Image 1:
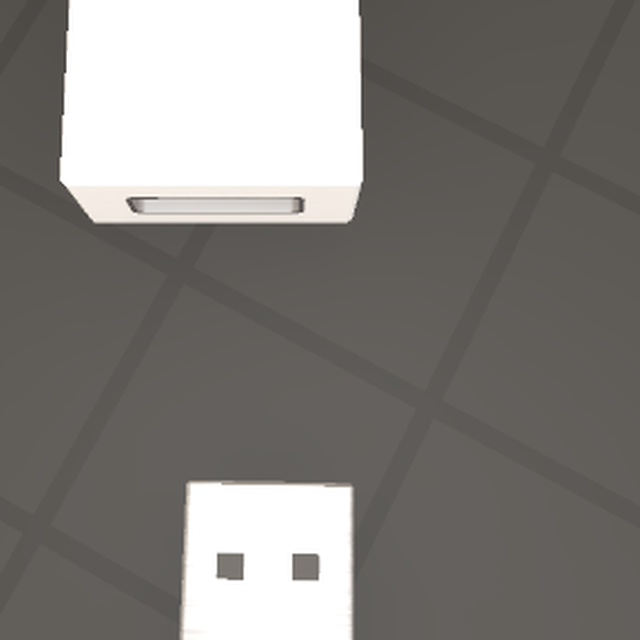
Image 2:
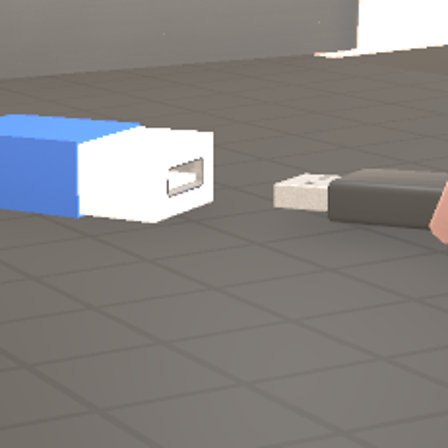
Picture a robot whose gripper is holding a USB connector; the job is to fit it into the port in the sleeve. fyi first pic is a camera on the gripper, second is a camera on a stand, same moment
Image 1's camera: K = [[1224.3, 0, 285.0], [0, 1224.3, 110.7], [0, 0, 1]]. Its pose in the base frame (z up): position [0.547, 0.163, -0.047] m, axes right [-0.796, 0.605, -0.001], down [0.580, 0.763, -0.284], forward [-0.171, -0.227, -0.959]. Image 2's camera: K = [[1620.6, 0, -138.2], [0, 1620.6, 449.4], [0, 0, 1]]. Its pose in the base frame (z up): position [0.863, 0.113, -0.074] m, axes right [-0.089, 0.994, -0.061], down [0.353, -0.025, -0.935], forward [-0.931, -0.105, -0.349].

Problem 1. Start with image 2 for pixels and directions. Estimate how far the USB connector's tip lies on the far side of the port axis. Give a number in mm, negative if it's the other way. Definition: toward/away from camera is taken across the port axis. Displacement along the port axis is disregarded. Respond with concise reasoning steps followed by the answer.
Image 2: tip at (289, 190), port at (185, 177)
Image 1: tip at (270, 482), port at (216, 205)
Let g be the gap along the axis, d the offset away from image 2's camera, and s the offset downward in image 2
s ≈ 0.5 mm
In image 2 it looks 19.7 mm out along the axis: 0.86 g + 0.51 d = 19.7
In image 1 it looks 4.2 mm across the axis (right is positive): 0.98 d - 0.17 s = 4.2
Solving: g = 20.3 mm, d = 4.4 mm
=> 4.4
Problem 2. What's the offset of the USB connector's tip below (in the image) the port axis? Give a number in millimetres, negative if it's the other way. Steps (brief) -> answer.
Tip at (289, 190), port at (185, 177)
Gap along the axis ≈ 20.4 mm
Pushed straight in, it lands at (196, 181)
Its miss has a component of 2.8 px down in the image
Scale that way ≈ 5.11 px/mm
Offset = 2.8 / 5.11 = 0.5 mm
=> 0.5
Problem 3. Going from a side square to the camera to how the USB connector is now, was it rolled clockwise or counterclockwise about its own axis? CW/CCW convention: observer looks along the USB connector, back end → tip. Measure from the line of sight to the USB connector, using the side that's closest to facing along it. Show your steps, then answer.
Across its tip, its midline runs from (289, 201) to (289, 178)
Square to the camera, that would run from (287, 202) to (290, 178)
So it's rolled about 12° counterclockwise
=> Counterclockwise
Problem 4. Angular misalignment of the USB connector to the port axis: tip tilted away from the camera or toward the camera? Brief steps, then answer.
If it were straight, the USB connector would be seen about 63° from end-on
It's seen about 61° from end-on
Its back end leans 63 - 61 = 2° toward the camera, so its tip points away from the camera
=> Away
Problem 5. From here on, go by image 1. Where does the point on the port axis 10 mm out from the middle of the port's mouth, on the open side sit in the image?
(214, 336)
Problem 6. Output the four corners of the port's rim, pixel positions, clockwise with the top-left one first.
(130, 198), (299, 197), (298, 212), (138, 212)
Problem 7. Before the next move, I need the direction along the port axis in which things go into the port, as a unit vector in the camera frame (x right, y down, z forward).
[0.00, -0.96, 0.28]
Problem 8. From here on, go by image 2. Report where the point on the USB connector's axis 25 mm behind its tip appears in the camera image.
(413, 199)
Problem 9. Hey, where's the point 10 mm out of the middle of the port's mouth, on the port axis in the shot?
(230, 181)
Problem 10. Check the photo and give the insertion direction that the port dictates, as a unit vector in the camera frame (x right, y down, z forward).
[-0.74, -0.19, 0.65]
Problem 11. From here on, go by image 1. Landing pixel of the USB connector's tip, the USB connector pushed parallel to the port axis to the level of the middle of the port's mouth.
(270, 209)
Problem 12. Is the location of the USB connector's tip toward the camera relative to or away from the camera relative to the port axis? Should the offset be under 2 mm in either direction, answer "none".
none
